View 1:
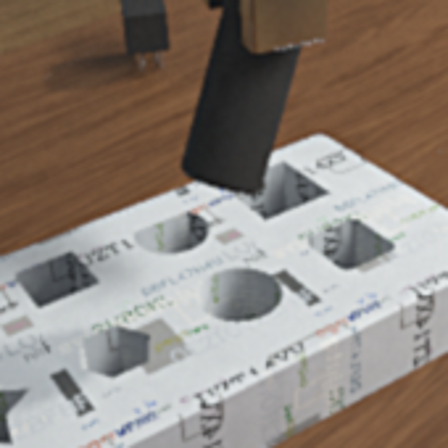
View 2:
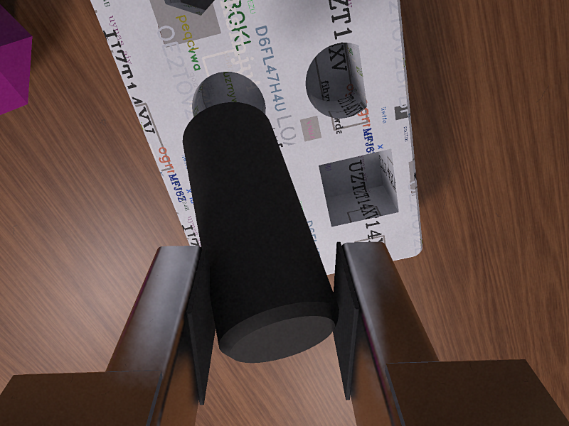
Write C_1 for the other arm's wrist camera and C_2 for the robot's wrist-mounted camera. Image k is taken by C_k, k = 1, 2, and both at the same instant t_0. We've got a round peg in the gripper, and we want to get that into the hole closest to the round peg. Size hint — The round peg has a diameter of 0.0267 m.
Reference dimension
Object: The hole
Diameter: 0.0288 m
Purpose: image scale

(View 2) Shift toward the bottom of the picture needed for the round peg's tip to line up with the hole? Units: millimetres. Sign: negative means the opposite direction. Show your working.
Tip at (227, 134), hole at (229, 109)
Gap along the axis ≈ 42.6 mm
Pushed straight in, it lands at (236, 101)
Its miss has a component of 8.5 px toward the top of the picture
Scale that way ≈ 2.57 px/mm
Offset = 8.5 / 2.57 = 3.3 mm
Final answer: 3.3
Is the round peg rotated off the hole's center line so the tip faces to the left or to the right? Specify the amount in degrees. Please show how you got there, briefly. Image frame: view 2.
Tip at (227, 134)
50 mm back along its center line: (266, 279)
If it were straight, that would be at (205, 213)
The difference has a component of 54.2 px to the right
At about 4.74 px/mm, that's 54.2 / 4.74 = 11.4 mm
Its back end leans asin(11.4 / 50) = 13° that way, so its tip points to the left
Final answer: 13° left
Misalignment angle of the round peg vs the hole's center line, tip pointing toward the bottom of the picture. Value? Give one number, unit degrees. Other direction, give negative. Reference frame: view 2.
-25
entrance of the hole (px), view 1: (239, 293)
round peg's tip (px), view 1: (219, 182)
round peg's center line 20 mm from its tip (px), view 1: (236, 121)
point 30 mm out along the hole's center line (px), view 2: (221, 132)
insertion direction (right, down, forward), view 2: [-0.04, -0.47, 0.88]
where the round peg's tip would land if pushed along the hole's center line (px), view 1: (227, 290)
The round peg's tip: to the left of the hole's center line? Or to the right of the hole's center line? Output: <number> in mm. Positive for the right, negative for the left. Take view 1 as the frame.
-4.1
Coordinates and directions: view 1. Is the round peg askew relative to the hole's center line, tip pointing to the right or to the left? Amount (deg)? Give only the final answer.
19° left
